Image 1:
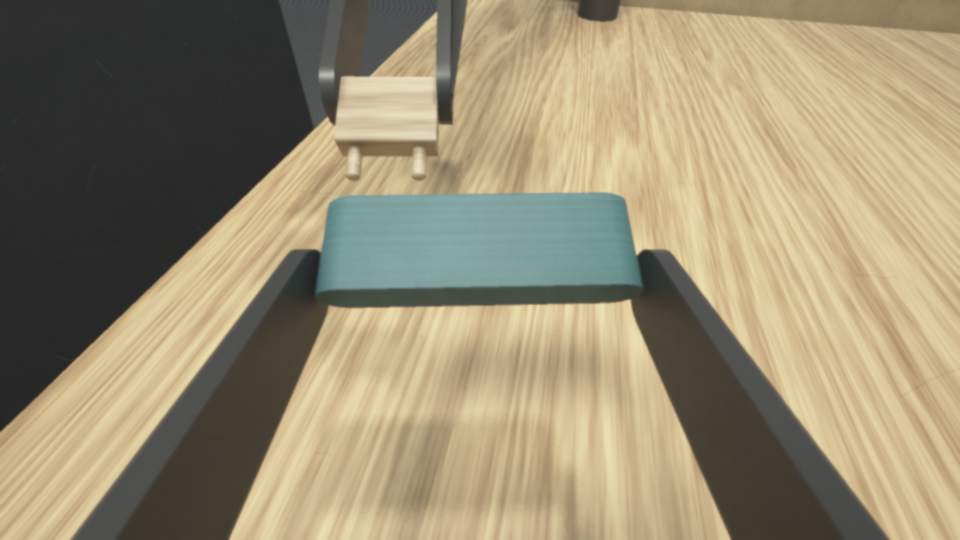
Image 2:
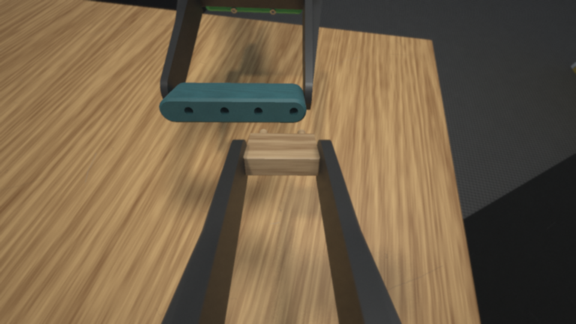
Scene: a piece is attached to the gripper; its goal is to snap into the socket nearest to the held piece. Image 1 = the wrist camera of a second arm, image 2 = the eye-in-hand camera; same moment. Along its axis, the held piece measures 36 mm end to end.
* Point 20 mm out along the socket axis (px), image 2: [275, 128]
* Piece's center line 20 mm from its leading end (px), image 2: [282, 149]
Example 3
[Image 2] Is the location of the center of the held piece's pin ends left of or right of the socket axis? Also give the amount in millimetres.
4 mm right
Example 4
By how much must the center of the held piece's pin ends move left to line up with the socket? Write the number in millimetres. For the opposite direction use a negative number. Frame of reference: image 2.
4
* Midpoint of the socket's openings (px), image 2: [276, 111]
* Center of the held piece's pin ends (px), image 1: [385, 178]
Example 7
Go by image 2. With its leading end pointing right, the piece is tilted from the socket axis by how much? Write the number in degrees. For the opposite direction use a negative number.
1
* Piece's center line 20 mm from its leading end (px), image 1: [389, 125]
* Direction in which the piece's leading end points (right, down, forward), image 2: [-0.01, -0.51, 0.86]
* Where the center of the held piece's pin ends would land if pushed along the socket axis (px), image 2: [282, 120]
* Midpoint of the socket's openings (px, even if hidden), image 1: [391, 206]
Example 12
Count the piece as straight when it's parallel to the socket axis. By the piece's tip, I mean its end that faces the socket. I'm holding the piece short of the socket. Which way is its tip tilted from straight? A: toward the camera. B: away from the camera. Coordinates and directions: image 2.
B
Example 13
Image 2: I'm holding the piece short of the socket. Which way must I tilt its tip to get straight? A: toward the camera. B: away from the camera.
A
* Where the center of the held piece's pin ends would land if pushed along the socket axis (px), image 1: [382, 216]
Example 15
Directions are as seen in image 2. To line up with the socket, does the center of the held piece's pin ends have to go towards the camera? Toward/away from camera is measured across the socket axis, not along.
Yes
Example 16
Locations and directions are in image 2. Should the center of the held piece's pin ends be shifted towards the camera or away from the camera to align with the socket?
Towards
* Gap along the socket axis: 14 mm
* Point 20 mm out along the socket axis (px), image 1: [395, 150]
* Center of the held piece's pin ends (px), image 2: [282, 132]
